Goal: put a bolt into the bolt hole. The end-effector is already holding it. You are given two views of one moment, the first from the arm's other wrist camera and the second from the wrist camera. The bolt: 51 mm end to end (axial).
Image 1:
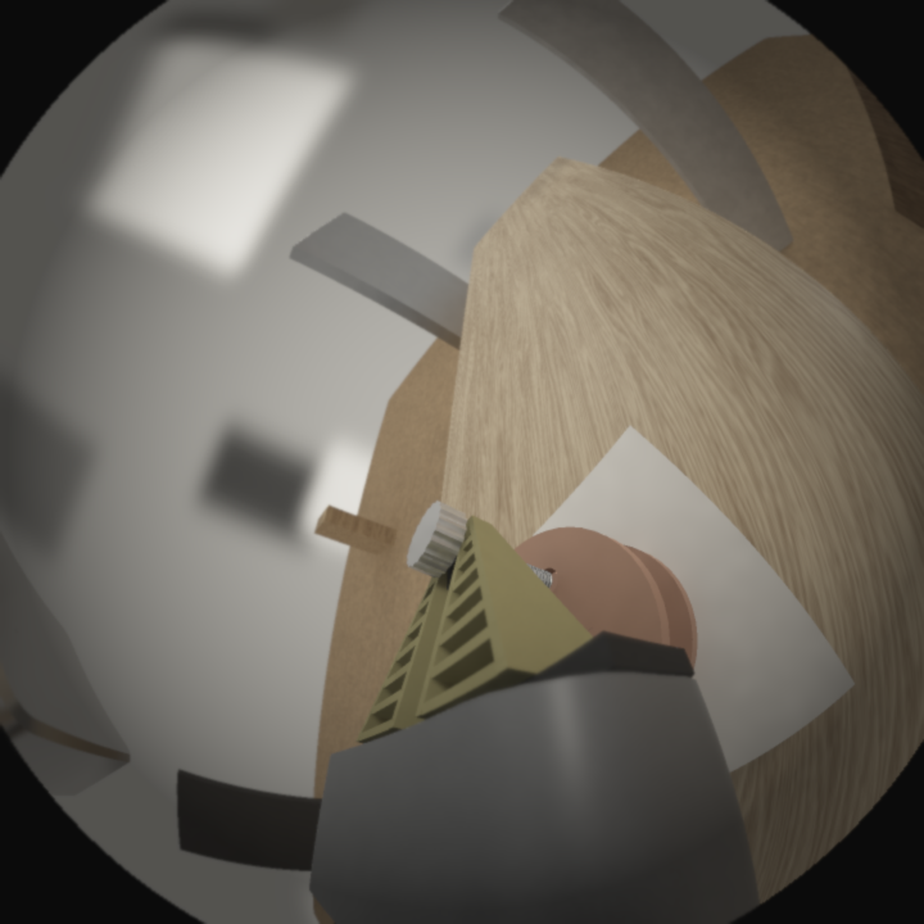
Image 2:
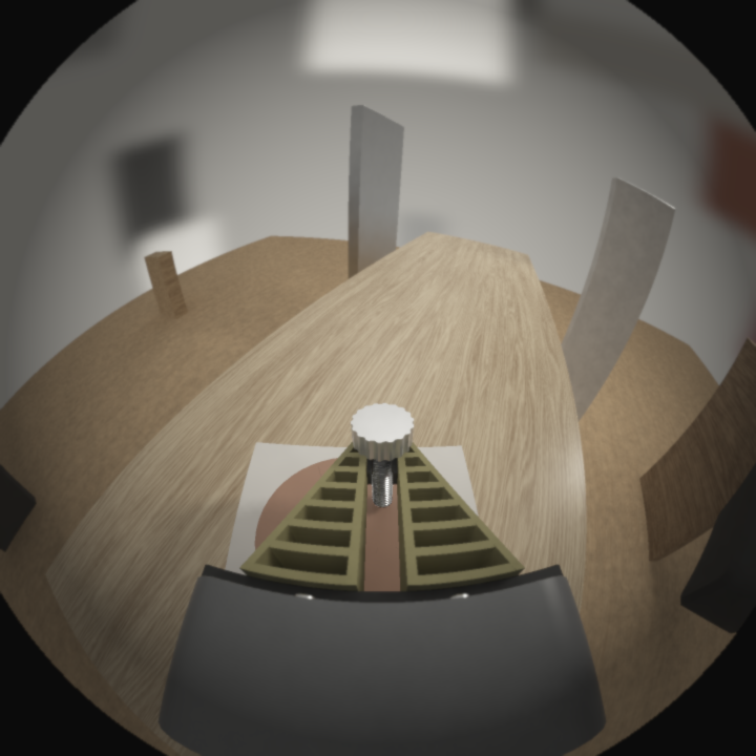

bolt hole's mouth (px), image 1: (547, 581)
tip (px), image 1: (544, 584)
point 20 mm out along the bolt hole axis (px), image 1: (509, 572)
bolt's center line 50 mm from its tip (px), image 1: (427, 535)
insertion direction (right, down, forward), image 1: [0.81, 0.40, 0.43]
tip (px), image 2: (382, 500)
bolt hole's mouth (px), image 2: (381, 498)
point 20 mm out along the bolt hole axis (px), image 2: (384, 481)
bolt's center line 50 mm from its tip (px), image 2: (382, 424)
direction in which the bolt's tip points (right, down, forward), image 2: [0.00, 0.89, 0.46]
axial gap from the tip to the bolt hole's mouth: 2.7 mm
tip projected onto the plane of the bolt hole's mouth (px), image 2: (382, 502)
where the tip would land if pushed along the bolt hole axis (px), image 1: (549, 585)
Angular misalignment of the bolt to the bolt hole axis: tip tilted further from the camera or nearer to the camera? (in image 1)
nearer
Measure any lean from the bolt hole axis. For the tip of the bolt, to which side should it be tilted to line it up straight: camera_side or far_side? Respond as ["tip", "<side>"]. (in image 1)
["tip", "far_side"]
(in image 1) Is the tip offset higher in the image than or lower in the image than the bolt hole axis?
lower
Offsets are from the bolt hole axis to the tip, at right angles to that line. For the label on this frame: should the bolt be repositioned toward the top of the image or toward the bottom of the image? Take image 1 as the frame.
Top
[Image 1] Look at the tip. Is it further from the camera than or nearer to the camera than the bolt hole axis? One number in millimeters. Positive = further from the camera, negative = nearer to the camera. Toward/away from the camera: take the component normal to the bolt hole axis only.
-1.5
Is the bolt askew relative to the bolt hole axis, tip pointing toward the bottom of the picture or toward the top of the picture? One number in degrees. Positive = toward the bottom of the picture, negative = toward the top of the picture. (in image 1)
+6
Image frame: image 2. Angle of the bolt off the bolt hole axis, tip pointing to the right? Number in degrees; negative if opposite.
+4
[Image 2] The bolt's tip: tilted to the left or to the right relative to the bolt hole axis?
right
